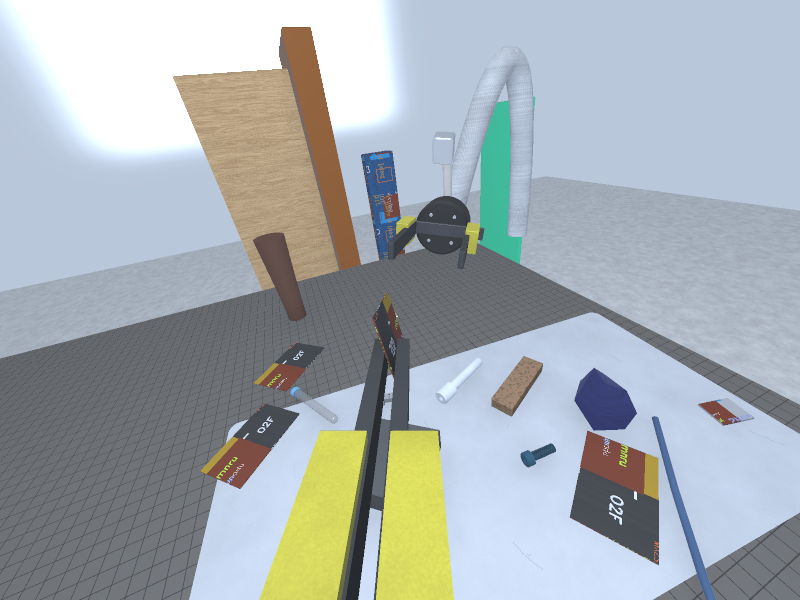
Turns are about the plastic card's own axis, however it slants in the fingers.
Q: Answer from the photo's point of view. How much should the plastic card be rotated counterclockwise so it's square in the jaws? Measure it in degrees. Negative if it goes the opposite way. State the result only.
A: -18
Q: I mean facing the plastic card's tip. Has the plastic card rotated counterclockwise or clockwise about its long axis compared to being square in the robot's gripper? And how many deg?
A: Clockwise, 18°
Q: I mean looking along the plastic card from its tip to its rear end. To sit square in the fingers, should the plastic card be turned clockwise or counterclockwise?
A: Counterclockwise
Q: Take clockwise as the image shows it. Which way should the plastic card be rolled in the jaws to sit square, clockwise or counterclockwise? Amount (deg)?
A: Clockwise, 18°
